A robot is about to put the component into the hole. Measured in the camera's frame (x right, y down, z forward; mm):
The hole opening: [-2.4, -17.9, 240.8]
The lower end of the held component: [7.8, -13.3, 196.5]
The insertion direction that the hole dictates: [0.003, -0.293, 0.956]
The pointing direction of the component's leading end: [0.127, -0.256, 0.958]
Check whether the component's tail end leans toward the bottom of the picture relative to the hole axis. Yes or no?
no
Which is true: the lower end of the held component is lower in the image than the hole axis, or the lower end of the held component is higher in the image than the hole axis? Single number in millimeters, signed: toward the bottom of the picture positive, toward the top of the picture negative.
-8.6
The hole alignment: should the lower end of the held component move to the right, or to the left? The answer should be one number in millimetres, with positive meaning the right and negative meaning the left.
-10.3
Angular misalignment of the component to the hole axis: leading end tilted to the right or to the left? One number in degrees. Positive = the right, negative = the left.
7
